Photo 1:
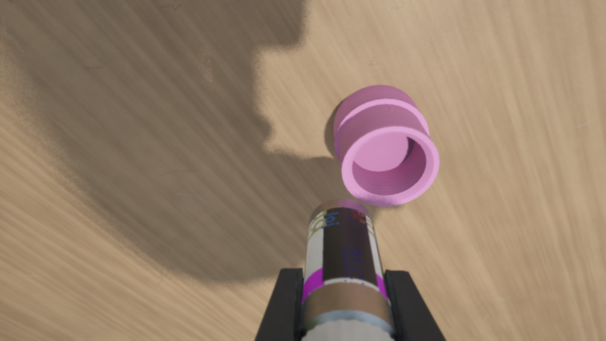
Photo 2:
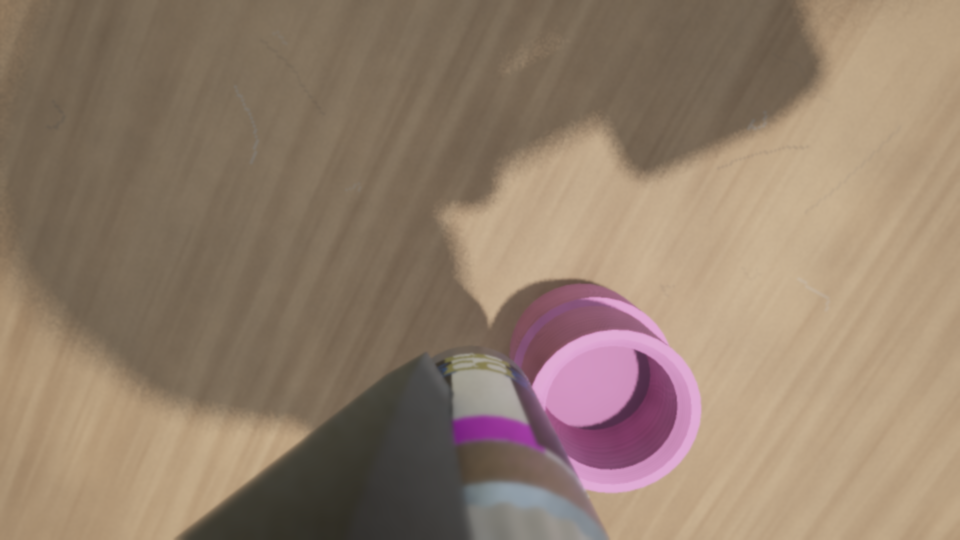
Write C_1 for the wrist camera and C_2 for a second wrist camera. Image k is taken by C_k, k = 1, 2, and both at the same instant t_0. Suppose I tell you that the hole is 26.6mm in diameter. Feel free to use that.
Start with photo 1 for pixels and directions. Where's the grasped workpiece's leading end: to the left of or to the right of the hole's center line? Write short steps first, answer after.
Leading end at (340, 222), hole at (389, 169)
Gap along the axis ≈ 2.9 mm
Pushed straight in, it lands at (340, 217)
Its miss has a component of 56.7 px left
Scale that way ≈ 2.66 px/mm
Offset = 56.7 / 2.66 = 21.3 mm
So: Left

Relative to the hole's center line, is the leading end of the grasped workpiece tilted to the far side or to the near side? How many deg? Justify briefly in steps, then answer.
If it were straight, the grasped workpiece would be seen about 43° from end-on
It's seen about 37° from end-on
Its rear end leans 43 - 37 = 6° to the near side, so its leading end points to the far side
So: 6 degrees to the far side

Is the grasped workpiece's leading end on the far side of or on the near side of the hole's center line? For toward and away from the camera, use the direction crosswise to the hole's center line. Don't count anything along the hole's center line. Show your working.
Photo 1: leading end at (340, 222), hole at (389, 169)
Photo 2: leading end at (469, 406), hole at (613, 413)
Let g be the gap along the axis, d the offset away from photo 1's camera, and s the offset to the right in photo 1
s ≈ -21.3 mm
In photo 1 it looks 14.3 mm out along the axis: 0.58 g + 0.81 d + 0.13 s = 14.3
In photo 2 it looks -23.5 mm across the axis (right is positive): -0.97 d + 0.24 s = -23.5
Solving: g = 3.0 mm, d = 19.0 mm
So: Far side
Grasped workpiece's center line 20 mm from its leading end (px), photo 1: (342, 258)
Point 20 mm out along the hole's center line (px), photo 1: (401, 205)
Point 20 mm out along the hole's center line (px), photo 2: (645, 470)
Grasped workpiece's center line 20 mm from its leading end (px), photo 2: (474, 455)
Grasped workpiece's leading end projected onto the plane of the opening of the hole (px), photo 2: (469, 400)
